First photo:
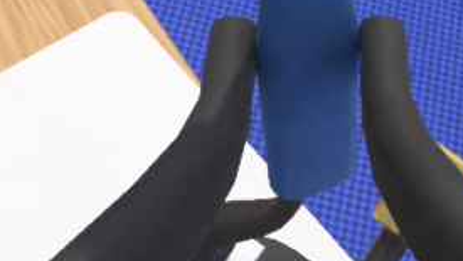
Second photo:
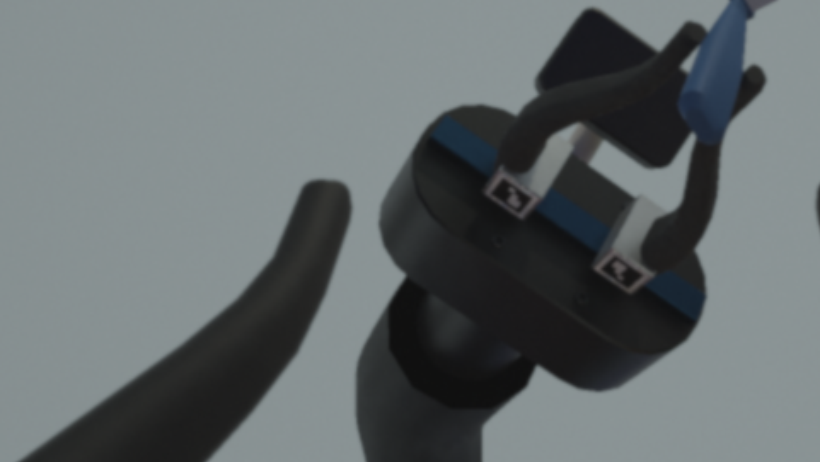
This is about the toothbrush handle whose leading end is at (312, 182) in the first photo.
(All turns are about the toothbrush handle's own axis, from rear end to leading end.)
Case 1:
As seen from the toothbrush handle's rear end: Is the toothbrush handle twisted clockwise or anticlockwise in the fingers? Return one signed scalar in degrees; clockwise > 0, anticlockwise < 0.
-24
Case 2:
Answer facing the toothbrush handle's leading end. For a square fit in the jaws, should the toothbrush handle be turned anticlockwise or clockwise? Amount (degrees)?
anticlockwise, 24°
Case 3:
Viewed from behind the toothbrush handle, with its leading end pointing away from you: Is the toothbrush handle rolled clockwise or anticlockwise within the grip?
anticlockwise
